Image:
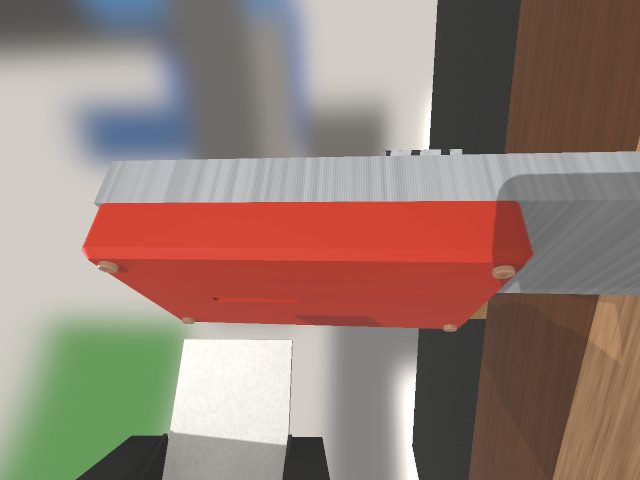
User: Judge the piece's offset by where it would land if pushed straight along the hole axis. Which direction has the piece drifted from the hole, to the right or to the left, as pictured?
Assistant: It has drifted to the left.

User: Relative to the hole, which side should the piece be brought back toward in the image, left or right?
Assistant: Right

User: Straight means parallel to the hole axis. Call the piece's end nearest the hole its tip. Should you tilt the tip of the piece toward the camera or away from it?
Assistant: away

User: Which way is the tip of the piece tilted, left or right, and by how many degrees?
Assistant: Left, 4 degrees

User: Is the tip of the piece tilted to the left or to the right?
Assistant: The tip is tilted to the left.

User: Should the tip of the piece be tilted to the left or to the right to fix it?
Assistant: The tip should be tilted to the right.

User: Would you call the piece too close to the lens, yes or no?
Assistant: Yes
